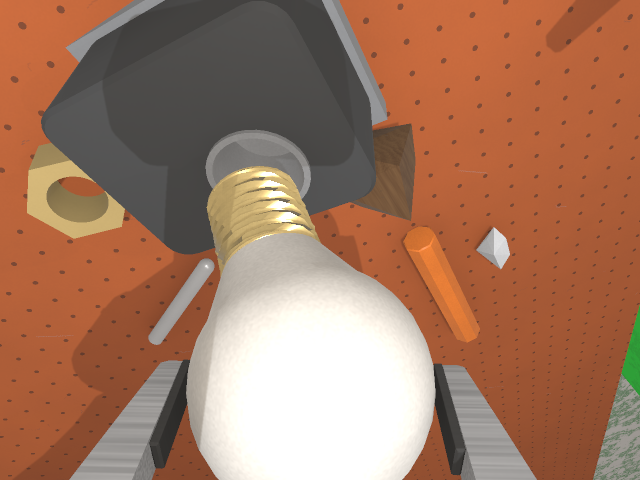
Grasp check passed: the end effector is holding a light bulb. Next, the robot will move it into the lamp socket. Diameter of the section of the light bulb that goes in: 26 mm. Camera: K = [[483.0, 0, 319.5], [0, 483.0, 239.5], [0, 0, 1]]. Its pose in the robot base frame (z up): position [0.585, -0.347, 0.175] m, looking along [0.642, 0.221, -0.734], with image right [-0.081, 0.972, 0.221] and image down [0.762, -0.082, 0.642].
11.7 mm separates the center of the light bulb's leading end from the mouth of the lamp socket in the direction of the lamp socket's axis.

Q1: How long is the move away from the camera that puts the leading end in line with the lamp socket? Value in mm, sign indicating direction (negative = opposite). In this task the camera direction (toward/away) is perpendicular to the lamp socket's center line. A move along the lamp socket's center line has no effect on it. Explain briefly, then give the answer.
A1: Leading end at (252, 200), lamp socket at (258, 176)
Gap along the axis ≈ 11.7 mm
Pushed straight in, it lands at (257, 173)
Its miss has a component of 2.7 px towards the camera
Scale that way ≈ 2.57 px/mm
Offset = 2.7 / 2.57 = 1.1 mm
Final answer: 1.1

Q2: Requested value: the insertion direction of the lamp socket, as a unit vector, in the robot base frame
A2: [-0.15, 0.23, -0.96]

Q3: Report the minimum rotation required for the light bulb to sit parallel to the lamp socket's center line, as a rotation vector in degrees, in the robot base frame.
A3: [19, 3, -2]

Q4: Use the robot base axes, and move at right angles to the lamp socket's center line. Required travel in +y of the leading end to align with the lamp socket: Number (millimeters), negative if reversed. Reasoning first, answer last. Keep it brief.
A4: Move right ≈ 0.5 mm, along [0.14, 0.97, 0.21]
Move away from the camera ≈ 1.0 mm, along [0.98, -0.10, -0.17]
y: 0.5 × 0.97 + 1.0 × -0.1 = 0.4 mm
Final answer: 0.4

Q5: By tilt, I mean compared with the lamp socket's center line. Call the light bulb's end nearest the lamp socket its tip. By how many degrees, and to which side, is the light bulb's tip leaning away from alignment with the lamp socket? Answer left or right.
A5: 18 degrees, left

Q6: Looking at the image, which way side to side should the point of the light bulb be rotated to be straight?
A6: Right

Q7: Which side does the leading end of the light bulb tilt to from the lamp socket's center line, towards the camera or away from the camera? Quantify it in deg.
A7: away, 5 degrees

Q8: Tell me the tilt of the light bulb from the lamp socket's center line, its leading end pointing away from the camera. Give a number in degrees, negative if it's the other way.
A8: 5

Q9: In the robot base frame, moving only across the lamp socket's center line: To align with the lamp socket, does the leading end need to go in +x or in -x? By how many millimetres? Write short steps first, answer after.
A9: Move right ≈ 0.5 mm, along [0.14, 0.97, 0.21]
Move away from the camera ≈ 1.0 mm, along [0.98, -0.10, -0.17]
x: 0.5 × 0.14 + 1.0 × 0.98 = 1.0 mm
Final answer: +x, 1.0 mm

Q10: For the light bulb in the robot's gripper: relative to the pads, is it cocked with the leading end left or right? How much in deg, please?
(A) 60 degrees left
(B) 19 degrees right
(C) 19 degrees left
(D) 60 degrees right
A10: C
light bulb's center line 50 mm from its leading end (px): (303, 356)
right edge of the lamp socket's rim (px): (303, 184)
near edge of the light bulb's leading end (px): (257, 166)
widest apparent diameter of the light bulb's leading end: 86 px
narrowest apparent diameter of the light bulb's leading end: 63 px
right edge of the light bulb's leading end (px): (293, 199)
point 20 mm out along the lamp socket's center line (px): (250, 225)
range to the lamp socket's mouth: 14.4 cm
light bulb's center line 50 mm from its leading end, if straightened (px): (224, 368)
